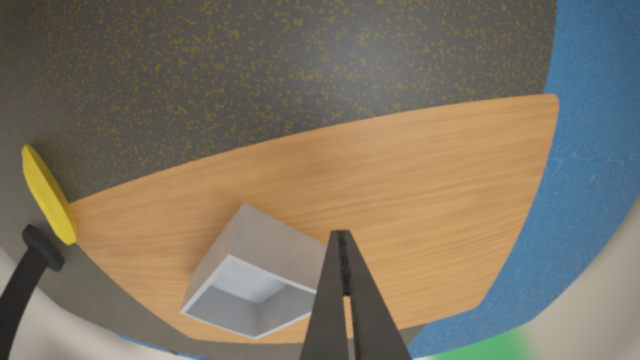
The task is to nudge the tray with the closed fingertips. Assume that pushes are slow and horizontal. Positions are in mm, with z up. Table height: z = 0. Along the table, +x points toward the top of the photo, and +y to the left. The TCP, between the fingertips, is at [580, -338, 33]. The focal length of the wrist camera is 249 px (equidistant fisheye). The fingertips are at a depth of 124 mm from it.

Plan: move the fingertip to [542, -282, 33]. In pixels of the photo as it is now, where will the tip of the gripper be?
[247, 272]

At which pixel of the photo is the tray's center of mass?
[250, 282]

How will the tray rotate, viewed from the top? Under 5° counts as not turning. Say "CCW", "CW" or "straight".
CCW
